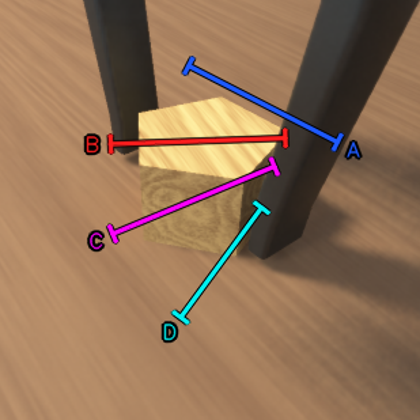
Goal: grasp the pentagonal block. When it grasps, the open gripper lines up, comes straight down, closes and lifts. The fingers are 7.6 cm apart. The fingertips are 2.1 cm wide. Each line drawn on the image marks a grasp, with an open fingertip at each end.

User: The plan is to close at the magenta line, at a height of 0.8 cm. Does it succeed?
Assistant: Yes
